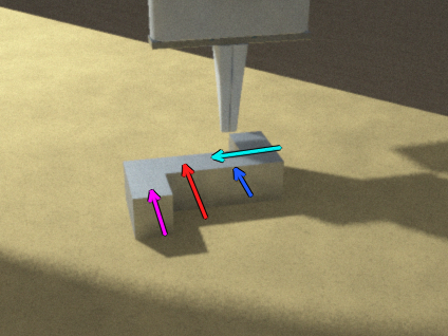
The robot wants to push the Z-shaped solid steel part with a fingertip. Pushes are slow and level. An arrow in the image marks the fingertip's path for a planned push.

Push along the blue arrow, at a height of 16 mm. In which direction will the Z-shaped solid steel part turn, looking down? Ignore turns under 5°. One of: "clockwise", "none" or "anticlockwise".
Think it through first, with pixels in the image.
The push goes from (250, 195) to (235, 169).
In the image, it goes mostly up.
The center of mass is at (203, 180).
The push's line passes right of the center of mass.
Pushing up, right of the center of mass, turns it counterclockwise.
Answer: anticlockwise
